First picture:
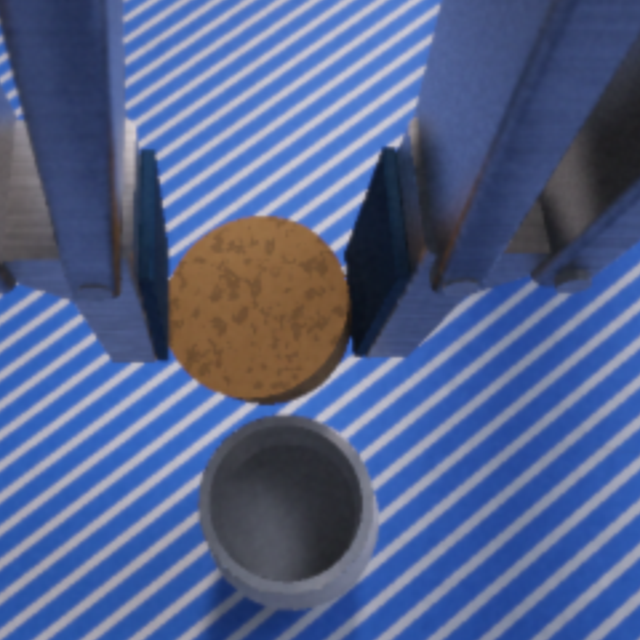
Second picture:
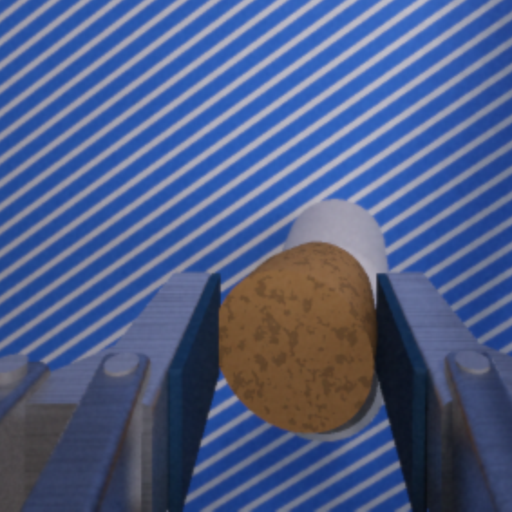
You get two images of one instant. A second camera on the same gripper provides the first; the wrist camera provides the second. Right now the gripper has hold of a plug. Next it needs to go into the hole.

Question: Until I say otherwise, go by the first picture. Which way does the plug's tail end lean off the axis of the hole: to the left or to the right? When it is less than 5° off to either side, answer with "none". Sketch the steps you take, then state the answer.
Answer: Leading end at (283, 339)
20 mm back along its center line: (260, 312)
If it were straight, that would be at (280, 306)
The difference has a component of 20.1 px to the left
At about 5.48 px/mm, that's 20.1 / 5.48 = 3.7 mm
Its tail end leans asin(3.7 / 20) = 11° that way, so its leading end points to the right
So: left
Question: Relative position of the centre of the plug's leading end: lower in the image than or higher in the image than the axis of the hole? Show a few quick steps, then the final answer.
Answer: Leading end at (283, 339), hole at (285, 500)
Gap along the axis ≈ 14.4 mm
Pushed straight in, it lands at (286, 359)
Its miss has a component of 141.4 px toward the top of the picture
Scale that way ≈ 4.52 px/mm
Offset = 141.4 / 4.52 = 31.3 mm
So: higher
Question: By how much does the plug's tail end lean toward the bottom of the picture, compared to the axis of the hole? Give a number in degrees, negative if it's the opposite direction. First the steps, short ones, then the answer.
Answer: Leading end at (283, 339)
20 mm back along its center line: (260, 312)
If it were straight, that would be at (280, 306)
The difference has a component of 4.9 px toward the bottom of the picture
At about 5.14 px/mm, that's 4.9 / 5.14 = 1.0 mm
Its tail end leans asin(1.0 / 20) = 3° that way, so its leading end points toward the top of the picture
So: 3
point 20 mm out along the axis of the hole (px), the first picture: (281, 490)
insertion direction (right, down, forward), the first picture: [0.09, 0.33, 0.94]
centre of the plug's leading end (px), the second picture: (322, 291)
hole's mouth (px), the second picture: (319, 377)
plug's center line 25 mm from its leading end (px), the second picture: (290, 350)
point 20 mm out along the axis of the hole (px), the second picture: (312, 429)
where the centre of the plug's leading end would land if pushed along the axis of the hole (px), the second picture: (326, 267)
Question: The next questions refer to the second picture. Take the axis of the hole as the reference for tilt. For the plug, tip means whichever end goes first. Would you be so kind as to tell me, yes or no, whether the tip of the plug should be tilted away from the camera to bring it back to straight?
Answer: Yes
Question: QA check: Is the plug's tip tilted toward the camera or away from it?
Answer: The tip is tilted 4° toward the camera.
